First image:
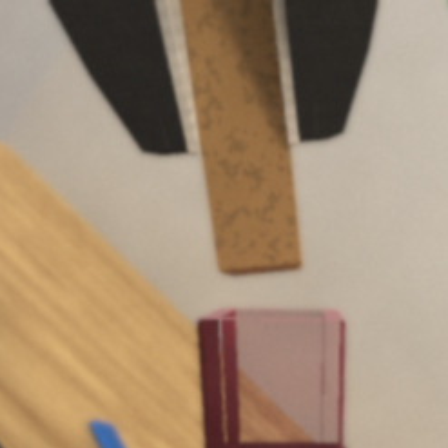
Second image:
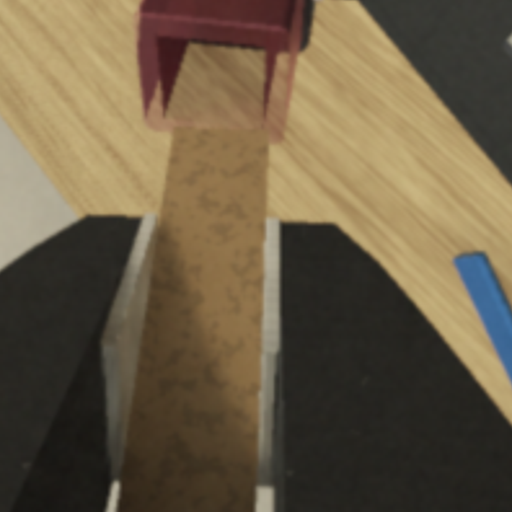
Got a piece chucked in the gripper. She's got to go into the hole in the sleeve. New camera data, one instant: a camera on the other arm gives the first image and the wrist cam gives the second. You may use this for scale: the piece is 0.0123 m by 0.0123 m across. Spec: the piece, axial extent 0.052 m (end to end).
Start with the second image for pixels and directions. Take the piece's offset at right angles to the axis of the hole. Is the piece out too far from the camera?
Yes

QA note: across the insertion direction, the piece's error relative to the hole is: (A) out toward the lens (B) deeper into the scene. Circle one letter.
B

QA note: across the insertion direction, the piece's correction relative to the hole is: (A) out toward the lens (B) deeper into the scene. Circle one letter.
A

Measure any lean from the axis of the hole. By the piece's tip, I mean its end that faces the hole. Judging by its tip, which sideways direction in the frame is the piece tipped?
Left

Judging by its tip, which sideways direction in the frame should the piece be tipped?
Right

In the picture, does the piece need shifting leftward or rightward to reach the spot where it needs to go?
It needs shifting leftward.
